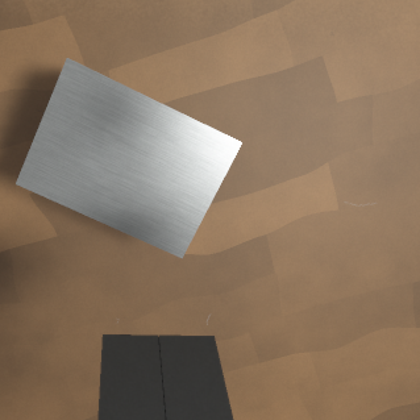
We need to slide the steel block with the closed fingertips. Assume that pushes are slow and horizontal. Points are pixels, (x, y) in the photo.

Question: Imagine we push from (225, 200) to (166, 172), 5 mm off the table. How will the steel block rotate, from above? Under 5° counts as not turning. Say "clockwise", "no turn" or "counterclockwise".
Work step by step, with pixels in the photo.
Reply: In the photo, it goes mostly left.
The center of mass is at (127, 158). Projected to the push's height, it's at (126, 154).
The push's line passes through the center of mass.
Pushing left, through the center of mass, slides it with almost no turn.
Answer: no turn
